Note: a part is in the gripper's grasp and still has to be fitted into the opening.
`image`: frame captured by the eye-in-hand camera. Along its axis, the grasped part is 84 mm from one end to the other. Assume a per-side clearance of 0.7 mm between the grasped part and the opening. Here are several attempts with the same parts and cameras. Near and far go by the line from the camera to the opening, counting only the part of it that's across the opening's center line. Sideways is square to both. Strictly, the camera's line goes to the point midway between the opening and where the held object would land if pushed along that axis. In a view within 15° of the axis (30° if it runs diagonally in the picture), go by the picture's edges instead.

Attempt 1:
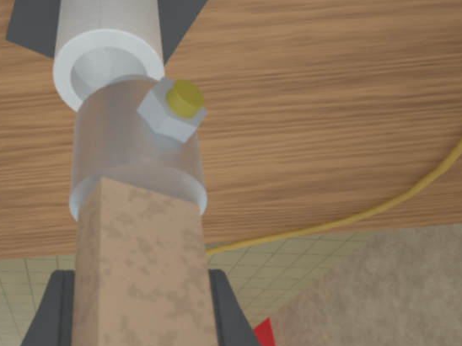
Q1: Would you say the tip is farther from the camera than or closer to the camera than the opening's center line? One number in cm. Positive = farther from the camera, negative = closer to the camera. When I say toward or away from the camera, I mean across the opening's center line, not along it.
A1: -0.1
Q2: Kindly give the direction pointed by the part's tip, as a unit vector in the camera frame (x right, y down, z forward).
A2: [-0.05, -0.86, 0.51]

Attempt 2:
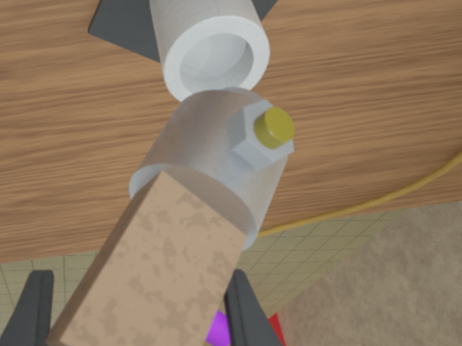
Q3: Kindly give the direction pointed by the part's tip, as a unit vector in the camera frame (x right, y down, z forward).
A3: [0.43, -0.77, 0.47]

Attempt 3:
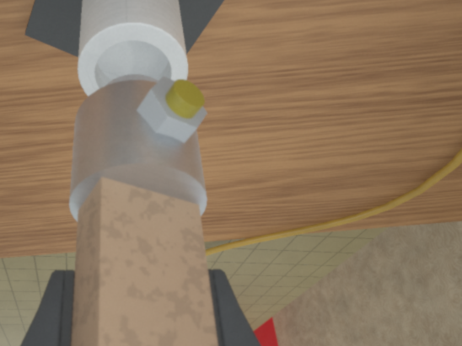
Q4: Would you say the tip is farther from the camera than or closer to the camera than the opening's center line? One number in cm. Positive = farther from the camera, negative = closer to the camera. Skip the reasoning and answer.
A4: 0.0
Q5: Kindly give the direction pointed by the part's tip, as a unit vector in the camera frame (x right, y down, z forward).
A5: [-0.05, -0.86, 0.51]

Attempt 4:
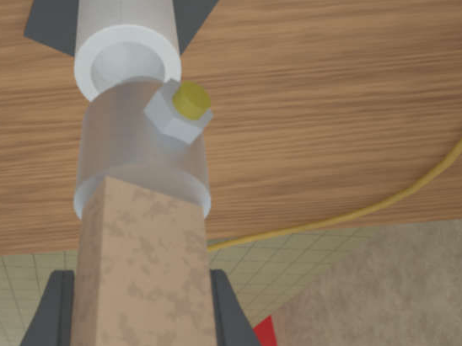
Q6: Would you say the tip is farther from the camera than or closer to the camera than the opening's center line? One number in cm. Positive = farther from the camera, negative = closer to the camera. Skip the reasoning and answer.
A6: -0.2
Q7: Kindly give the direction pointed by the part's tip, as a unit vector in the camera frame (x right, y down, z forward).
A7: [-0.01, -0.85, 0.53]

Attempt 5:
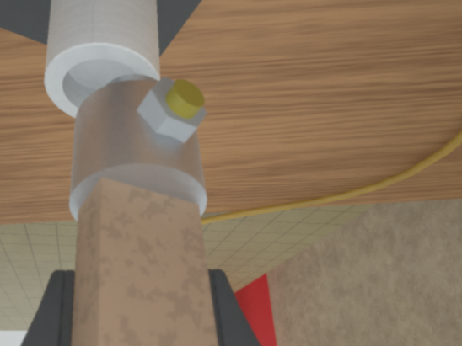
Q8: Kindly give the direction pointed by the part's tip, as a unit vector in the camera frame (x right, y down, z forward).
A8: [-0.05, -0.86, 0.51]

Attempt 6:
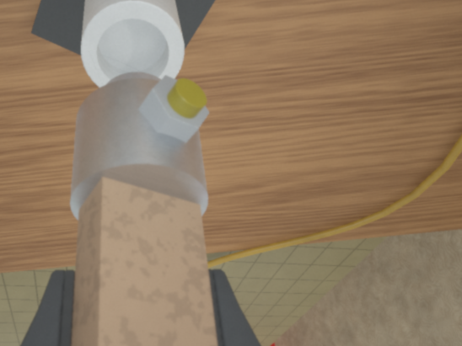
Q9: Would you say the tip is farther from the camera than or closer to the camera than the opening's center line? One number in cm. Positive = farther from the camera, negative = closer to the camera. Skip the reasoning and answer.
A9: 0.0
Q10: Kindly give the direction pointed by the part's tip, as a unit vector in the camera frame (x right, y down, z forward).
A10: [-0.04, -0.87, 0.50]

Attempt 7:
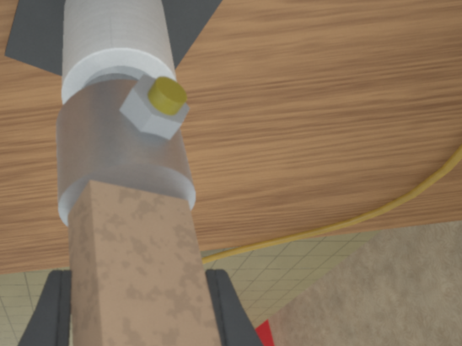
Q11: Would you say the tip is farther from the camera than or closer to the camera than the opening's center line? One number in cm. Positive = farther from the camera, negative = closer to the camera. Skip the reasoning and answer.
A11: 0.0
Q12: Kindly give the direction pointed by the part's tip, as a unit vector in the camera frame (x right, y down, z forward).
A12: [-0.14, -0.86, 0.50]

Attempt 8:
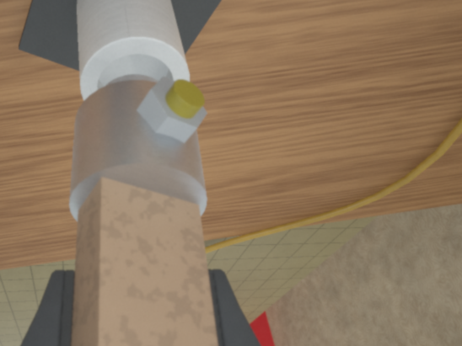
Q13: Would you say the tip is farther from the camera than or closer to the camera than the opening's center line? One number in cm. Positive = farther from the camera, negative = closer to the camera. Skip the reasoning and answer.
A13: -0.3
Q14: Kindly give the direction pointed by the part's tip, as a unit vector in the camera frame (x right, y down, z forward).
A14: [-0.05, -0.86, 0.51]
